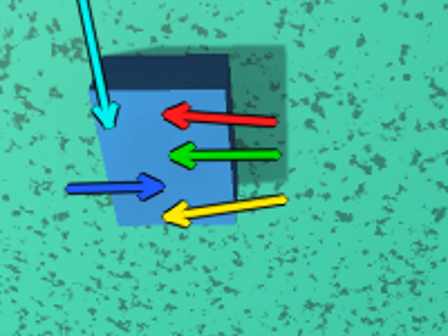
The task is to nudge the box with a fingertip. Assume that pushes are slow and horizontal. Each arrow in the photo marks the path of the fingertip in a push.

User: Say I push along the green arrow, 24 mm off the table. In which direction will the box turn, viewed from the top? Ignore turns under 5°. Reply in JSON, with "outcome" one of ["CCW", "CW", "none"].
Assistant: {"outcome": "none"}
